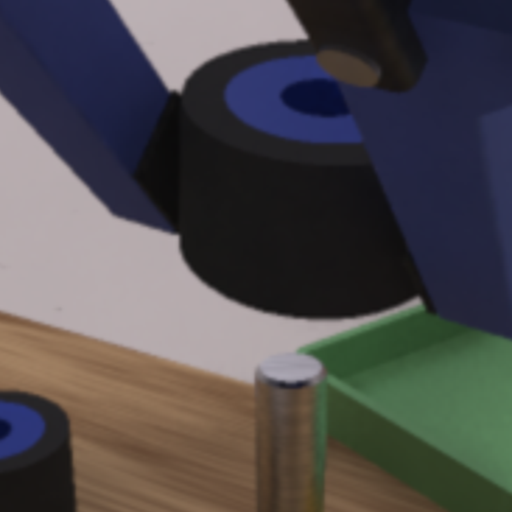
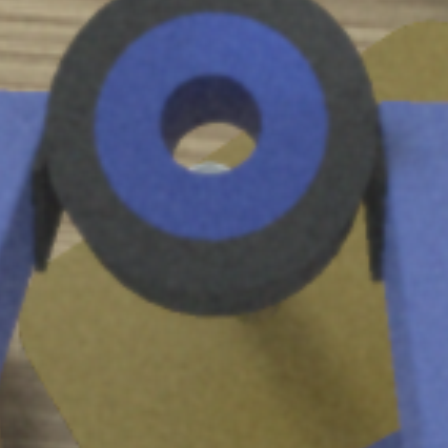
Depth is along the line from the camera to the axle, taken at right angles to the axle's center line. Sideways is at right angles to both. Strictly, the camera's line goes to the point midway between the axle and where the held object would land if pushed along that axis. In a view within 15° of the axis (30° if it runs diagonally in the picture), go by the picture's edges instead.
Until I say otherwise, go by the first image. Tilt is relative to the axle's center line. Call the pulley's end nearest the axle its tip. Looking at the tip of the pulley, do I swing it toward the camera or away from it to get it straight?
Toward

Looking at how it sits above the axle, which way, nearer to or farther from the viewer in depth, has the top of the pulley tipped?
Toward the viewer

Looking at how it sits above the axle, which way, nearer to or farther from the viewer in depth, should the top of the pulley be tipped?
Away from the viewer

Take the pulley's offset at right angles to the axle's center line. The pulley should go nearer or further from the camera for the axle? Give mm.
Further, 3 mm.

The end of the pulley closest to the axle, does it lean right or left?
It leans left.

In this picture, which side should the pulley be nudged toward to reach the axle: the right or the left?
It should be nudged toward the left.

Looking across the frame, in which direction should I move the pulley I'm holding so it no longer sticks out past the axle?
To the left.
